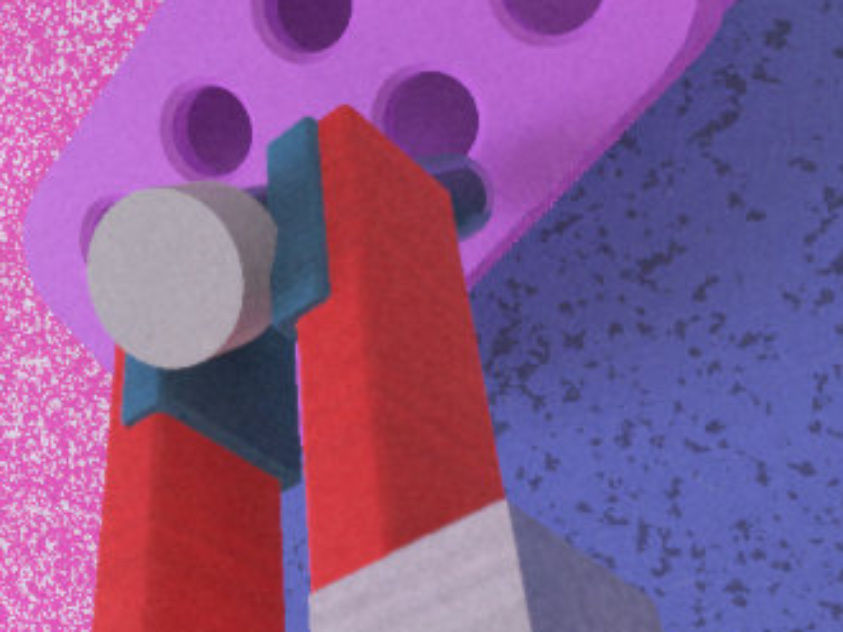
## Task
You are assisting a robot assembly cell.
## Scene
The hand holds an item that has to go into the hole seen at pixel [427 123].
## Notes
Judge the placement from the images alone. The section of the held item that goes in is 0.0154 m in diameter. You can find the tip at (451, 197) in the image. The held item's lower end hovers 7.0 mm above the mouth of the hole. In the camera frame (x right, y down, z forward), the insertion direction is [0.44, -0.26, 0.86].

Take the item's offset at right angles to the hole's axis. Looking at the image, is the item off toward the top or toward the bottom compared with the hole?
It's off toward the bottom of the image.

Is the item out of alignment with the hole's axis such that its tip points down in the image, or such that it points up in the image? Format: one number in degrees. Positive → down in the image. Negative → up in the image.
4.2

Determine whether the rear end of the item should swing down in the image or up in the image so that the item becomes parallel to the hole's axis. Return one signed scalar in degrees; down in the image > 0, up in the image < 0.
4.2

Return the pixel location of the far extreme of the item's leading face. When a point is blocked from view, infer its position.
(416, 212)

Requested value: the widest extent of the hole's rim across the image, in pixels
101

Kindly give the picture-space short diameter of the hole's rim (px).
95

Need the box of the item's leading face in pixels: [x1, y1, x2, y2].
[413, 156, 491, 237]

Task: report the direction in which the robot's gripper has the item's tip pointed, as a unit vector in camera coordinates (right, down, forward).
[0.45, -0.19, 0.87]

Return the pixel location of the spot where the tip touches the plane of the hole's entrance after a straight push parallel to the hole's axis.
(463, 191)

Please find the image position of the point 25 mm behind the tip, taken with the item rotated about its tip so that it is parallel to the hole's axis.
(403, 224)

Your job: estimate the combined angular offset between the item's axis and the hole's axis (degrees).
4.3
